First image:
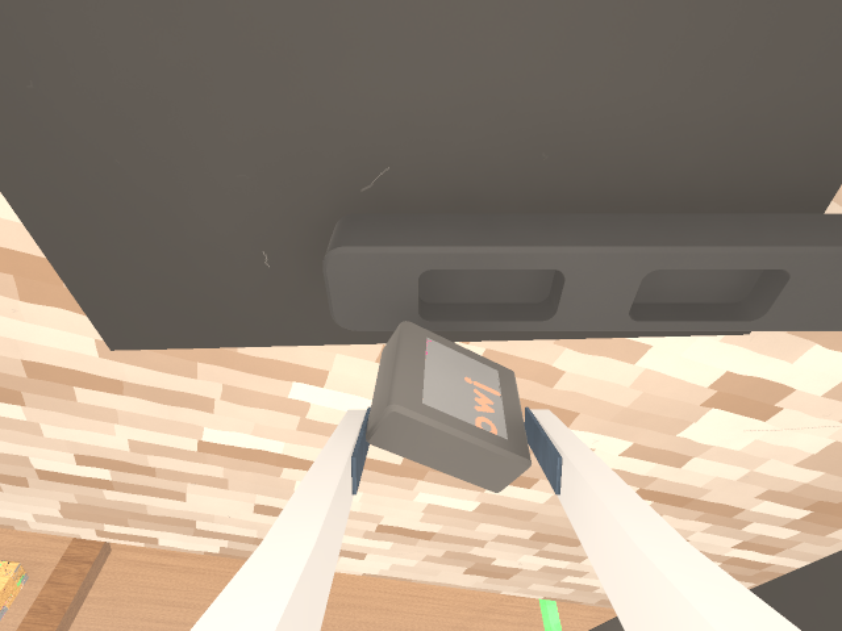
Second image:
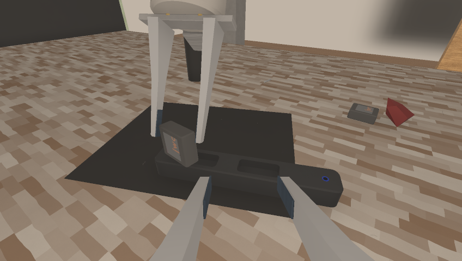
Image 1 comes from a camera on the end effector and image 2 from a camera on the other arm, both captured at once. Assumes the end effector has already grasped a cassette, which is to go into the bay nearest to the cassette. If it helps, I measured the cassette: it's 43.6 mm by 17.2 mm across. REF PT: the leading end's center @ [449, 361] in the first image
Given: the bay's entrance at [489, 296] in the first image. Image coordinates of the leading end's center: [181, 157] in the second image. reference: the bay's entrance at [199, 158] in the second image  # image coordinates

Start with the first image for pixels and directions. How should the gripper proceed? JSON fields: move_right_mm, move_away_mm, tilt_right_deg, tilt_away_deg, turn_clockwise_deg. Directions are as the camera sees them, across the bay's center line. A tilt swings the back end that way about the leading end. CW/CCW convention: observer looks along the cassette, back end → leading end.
{"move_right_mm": 16.3, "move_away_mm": -14.5, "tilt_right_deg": 2, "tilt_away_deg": 5, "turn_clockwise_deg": -29}

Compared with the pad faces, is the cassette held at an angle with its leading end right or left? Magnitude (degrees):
Right, 3°

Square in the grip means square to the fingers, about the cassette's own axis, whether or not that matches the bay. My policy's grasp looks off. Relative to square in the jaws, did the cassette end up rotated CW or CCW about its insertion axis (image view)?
CW

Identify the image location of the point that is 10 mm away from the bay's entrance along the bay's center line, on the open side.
[493, 315]

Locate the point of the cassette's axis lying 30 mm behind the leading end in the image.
[449, 432]

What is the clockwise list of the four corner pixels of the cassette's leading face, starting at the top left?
[405, 320], [512, 371], [487, 397], [384, 351]

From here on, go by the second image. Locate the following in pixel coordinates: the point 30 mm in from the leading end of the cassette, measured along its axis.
[177, 134]

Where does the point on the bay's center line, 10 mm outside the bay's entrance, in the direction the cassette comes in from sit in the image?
[198, 152]

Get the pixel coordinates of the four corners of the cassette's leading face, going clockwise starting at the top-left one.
[165, 153], [176, 147], [197, 161], [187, 167]

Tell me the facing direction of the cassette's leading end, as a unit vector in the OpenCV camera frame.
[0.04, 0.88, 0.48]

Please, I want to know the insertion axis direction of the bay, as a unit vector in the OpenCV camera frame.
[0.00, 0.84, 0.55]

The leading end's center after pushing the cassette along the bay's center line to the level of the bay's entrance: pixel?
[182, 165]

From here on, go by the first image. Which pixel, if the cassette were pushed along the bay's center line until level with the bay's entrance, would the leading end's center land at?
[447, 334]
